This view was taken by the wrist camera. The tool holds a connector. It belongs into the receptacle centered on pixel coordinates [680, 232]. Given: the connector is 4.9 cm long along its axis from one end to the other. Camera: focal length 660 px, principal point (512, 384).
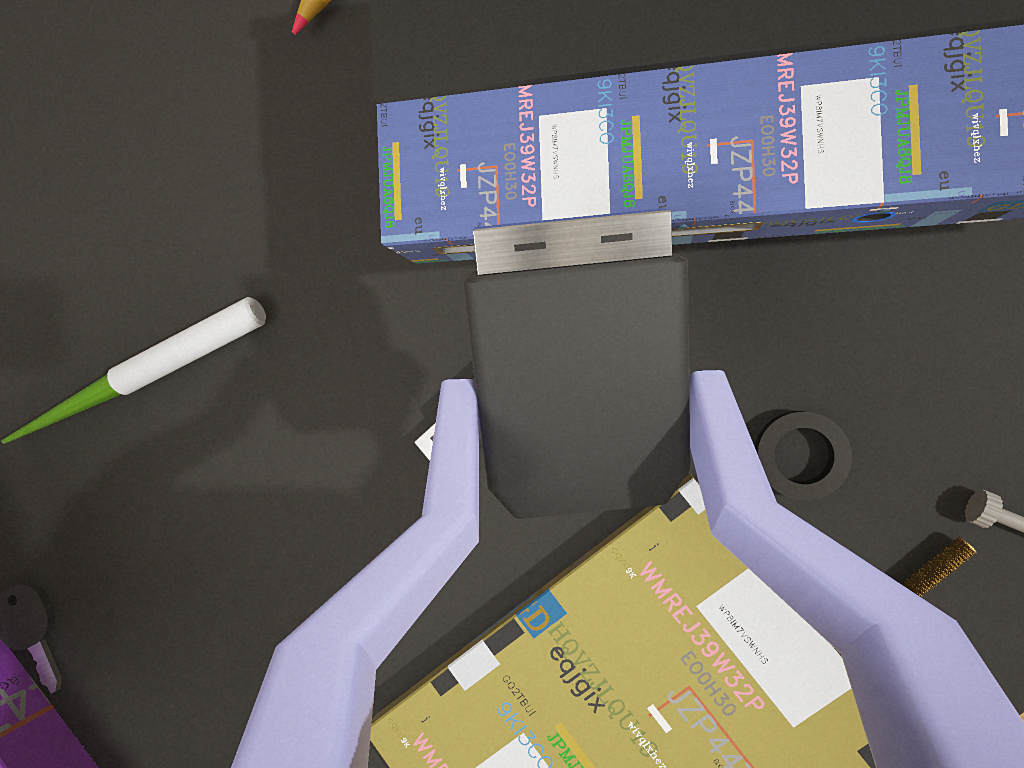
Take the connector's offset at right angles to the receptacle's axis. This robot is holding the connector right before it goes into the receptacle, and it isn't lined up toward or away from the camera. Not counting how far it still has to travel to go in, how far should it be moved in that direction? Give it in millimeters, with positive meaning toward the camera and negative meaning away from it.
-44.3 mm
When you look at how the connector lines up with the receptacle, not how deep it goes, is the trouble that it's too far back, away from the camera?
No
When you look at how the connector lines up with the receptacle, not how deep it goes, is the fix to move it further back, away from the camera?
Yes
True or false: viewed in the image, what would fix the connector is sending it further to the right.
True
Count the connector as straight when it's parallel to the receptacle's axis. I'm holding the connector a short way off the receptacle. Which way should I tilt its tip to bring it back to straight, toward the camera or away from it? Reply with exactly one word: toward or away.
away
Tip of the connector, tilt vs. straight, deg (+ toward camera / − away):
19°
